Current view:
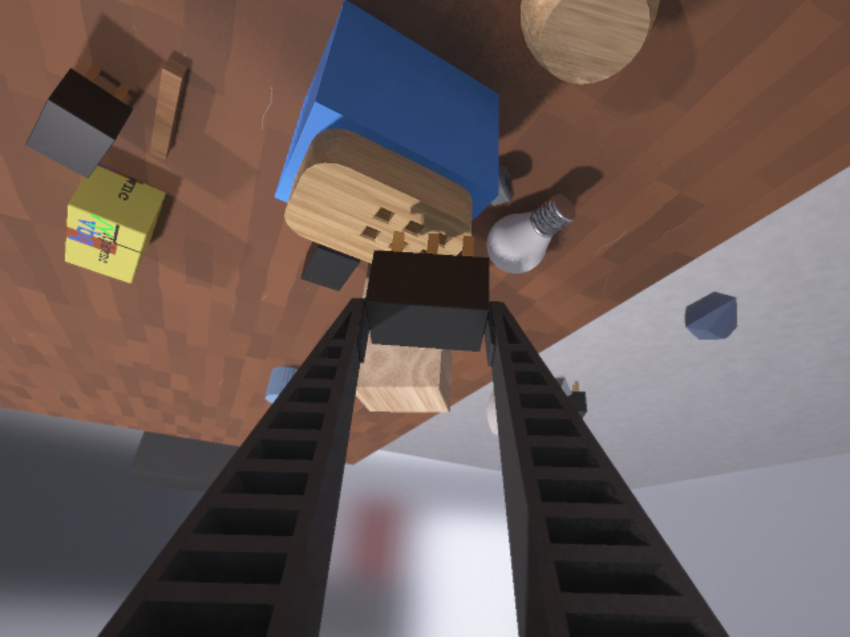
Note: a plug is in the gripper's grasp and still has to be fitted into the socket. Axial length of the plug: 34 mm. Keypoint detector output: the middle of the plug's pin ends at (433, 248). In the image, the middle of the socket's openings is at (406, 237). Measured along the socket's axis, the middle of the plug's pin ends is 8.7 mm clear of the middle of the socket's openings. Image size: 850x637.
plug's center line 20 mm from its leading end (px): (429, 293)
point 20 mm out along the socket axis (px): (401, 281)
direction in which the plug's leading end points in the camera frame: [0.08, -0.83, 0.55]
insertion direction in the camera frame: [0.07, -0.87, 0.49]
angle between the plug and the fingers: 16.5°
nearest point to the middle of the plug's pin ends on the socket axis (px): (404, 255)
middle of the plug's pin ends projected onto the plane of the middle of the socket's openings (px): (434, 230)
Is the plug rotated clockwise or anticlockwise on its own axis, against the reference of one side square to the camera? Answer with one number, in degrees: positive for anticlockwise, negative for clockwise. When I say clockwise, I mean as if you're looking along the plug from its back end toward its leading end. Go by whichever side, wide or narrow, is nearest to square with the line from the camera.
2.0
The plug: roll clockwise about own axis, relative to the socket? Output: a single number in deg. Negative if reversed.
-29.6
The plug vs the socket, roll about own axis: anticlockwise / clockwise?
anticlockwise
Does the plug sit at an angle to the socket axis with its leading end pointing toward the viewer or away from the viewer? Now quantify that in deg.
4.4° away
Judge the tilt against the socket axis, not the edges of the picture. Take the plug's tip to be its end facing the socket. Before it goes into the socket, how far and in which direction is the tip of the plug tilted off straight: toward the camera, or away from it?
4.4° away from the camera
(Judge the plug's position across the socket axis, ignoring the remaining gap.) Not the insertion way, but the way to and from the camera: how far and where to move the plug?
5.9 mm farther from the camera
